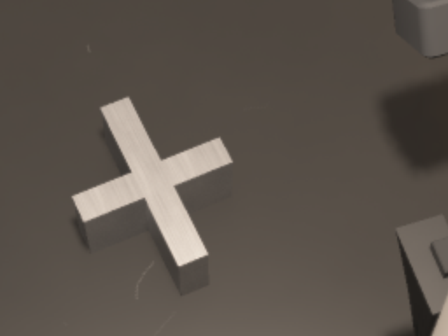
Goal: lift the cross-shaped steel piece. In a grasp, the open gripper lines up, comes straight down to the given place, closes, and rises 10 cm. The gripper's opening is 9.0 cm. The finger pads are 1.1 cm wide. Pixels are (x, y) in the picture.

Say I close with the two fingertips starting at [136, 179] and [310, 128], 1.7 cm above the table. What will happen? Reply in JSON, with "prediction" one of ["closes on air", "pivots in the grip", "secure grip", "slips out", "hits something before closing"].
{"prediction": "hits something before closing"}
